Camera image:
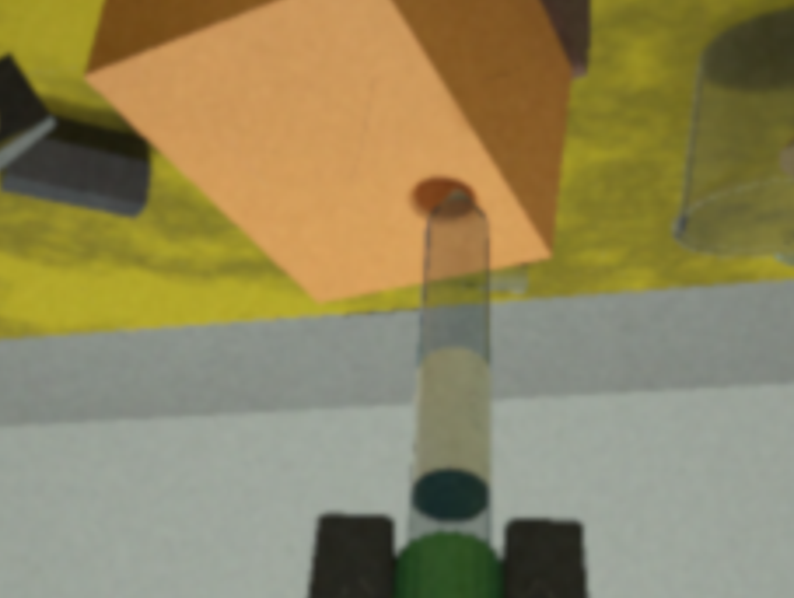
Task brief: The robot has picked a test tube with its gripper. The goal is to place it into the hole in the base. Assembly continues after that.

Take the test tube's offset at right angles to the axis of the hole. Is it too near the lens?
Yes

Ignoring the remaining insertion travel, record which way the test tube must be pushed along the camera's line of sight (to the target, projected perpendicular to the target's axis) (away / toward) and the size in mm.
Away, 16 mm

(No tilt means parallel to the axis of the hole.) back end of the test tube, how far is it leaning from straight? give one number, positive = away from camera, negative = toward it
-22°

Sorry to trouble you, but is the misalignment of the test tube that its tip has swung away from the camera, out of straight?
Yes

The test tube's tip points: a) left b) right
a

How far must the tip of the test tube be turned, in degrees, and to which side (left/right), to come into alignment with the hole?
3 degrees, right

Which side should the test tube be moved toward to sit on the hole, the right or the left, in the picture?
left
